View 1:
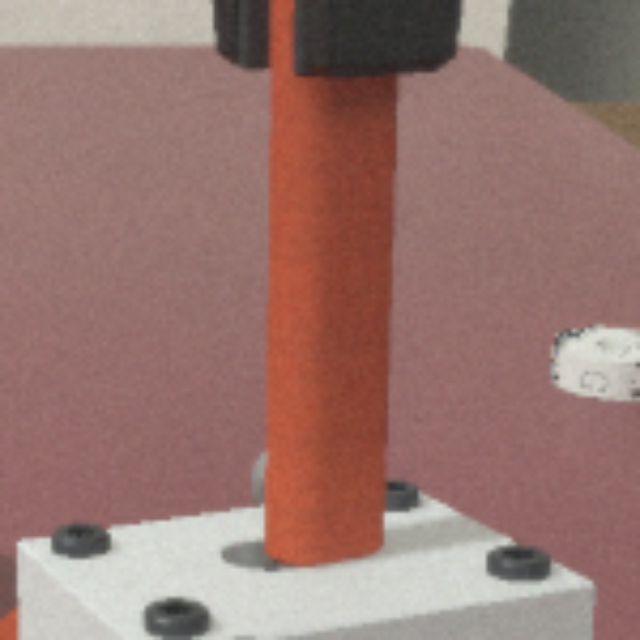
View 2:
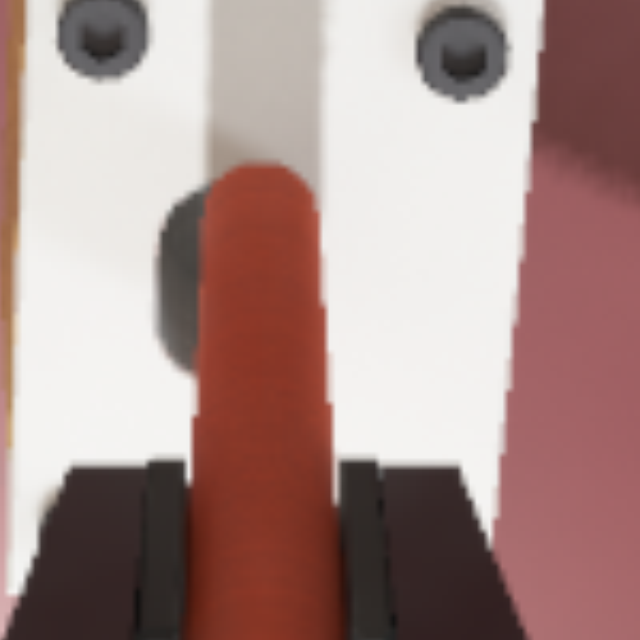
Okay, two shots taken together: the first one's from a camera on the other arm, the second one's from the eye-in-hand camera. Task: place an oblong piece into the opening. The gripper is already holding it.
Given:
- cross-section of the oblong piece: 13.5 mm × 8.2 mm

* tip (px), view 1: (324, 551)
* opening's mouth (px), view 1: (289, 550)
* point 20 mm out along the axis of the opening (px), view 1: (292, 371)
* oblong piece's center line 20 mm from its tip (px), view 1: (328, 372)
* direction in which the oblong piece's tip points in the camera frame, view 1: [0.03, 0.96, 0.27]
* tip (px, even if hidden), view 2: (261, 248)
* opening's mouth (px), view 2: (227, 284)
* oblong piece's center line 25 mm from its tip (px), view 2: (262, 383)
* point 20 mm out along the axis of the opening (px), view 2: (224, 392)
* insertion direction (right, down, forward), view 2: [0.00, -0.30, 0.95]
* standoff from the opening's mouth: 0 mm
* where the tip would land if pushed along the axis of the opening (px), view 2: (261, 248)
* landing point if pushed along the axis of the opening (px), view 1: (324, 553)
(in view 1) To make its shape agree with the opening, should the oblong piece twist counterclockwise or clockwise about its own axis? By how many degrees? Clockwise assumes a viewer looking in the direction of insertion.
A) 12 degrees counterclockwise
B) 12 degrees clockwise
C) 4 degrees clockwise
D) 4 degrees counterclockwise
C
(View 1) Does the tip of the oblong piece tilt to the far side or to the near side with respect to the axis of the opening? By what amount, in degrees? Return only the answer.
0 degrees
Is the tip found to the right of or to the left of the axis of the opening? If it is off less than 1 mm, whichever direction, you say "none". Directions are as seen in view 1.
right
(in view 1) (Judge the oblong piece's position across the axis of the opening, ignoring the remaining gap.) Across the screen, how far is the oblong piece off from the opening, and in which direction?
4 mm to the right
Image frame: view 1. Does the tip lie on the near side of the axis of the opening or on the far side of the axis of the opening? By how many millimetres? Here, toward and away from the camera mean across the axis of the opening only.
1 mm to the near side
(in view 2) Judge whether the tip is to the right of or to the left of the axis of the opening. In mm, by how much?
2 mm right
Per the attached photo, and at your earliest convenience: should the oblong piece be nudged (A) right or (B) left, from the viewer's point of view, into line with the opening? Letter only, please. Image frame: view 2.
B
